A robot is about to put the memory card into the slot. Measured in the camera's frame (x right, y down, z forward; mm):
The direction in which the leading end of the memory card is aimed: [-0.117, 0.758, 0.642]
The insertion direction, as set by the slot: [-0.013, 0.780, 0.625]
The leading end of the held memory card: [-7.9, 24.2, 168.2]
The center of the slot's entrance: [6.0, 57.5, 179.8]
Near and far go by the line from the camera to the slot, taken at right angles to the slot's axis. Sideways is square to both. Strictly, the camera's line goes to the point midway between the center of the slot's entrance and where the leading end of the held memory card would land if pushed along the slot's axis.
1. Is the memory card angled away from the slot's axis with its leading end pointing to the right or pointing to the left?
Left

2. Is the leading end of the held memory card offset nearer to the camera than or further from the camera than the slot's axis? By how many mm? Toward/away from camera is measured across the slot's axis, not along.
Further, 11.7 mm

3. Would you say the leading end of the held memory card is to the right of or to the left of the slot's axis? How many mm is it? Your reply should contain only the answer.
Left, 14.4 mm

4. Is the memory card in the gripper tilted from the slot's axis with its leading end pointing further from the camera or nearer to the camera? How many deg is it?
Further, 1.5°
